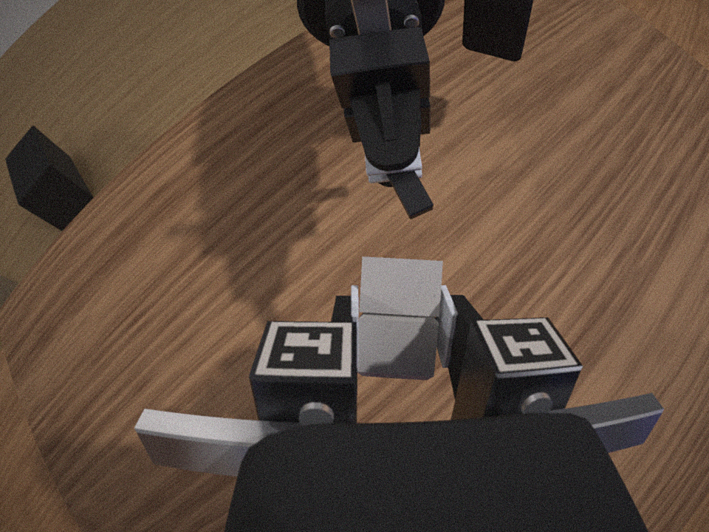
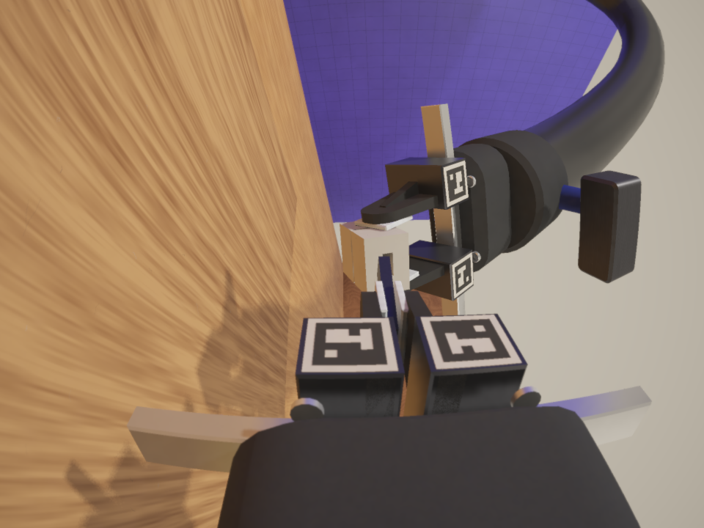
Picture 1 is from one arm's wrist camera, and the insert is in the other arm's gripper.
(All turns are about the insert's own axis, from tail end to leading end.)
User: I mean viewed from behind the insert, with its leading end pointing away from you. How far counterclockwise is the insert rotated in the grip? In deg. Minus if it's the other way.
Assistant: 0
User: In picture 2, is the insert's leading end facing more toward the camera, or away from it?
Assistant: away
